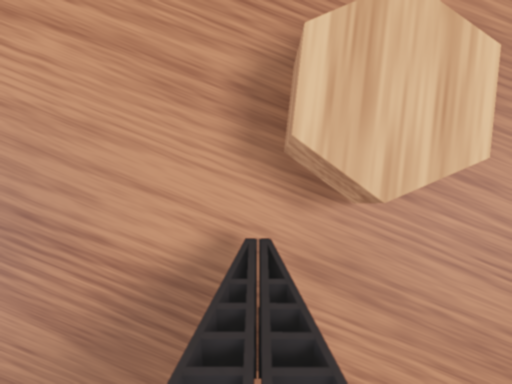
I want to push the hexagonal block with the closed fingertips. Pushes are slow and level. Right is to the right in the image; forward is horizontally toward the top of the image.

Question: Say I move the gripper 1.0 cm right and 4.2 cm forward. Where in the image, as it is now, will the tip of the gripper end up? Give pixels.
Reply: [291, 115]

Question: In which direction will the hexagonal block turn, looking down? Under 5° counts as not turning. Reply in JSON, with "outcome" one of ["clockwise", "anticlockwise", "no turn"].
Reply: {"outcome": "clockwise"}

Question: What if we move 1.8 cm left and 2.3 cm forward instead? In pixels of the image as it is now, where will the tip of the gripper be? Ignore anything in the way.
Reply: [195, 183]
